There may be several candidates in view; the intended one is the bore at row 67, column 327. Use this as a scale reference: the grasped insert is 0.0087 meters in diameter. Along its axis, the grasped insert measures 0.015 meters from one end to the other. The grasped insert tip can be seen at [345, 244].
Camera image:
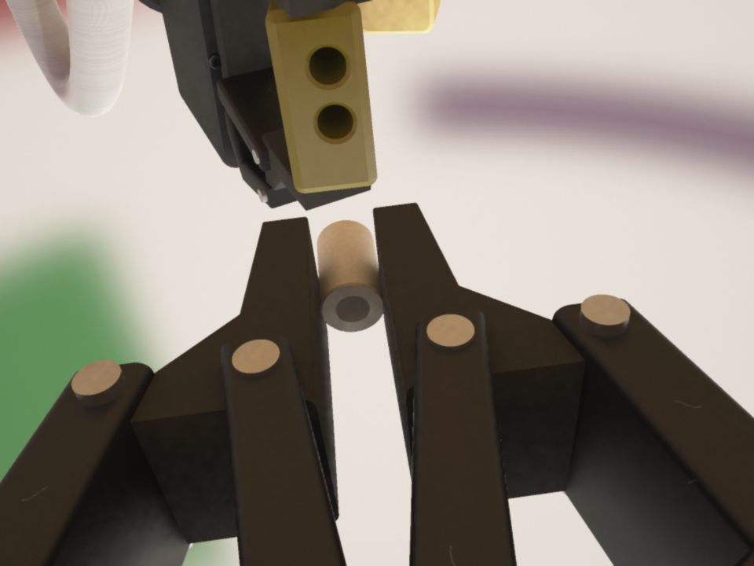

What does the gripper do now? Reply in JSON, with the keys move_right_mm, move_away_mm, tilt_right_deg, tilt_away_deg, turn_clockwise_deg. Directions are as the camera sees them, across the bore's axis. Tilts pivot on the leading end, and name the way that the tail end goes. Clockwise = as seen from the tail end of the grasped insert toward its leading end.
{"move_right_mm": -1.3, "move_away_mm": -5.7, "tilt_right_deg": -1, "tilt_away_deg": -4, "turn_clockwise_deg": 0}

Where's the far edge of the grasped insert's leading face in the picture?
[346, 267]

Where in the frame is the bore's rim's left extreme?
[308, 68]

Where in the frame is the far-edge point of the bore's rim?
[329, 86]

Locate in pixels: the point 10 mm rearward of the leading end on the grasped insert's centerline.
[349, 284]

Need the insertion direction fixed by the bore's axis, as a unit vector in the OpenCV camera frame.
[-0.07, -0.56, 0.83]

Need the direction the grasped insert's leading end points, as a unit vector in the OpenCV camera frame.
[-0.10, -0.61, 0.79]

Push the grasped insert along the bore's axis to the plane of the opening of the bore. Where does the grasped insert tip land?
[334, 90]
